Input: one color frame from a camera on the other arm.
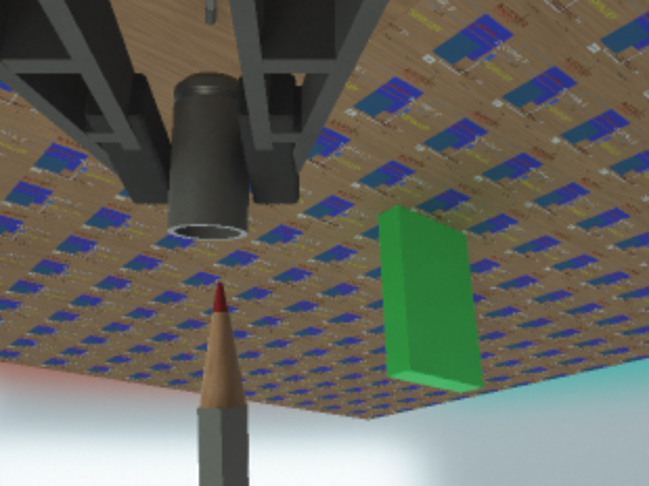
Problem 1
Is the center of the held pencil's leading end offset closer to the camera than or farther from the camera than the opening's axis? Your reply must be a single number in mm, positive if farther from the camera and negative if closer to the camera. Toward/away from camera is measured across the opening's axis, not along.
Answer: -39.0

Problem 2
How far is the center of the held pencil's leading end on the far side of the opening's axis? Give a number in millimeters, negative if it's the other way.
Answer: -39.0
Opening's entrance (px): (207, 232)
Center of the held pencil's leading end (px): (219, 282)
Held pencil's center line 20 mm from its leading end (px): (223, 424)
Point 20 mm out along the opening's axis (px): (203, 331)
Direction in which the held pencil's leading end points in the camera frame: [-0.04, -0.99, 0.11]
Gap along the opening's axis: 14.8 mm
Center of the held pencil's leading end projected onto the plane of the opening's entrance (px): (223, 182)
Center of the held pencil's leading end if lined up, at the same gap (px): (204, 305)
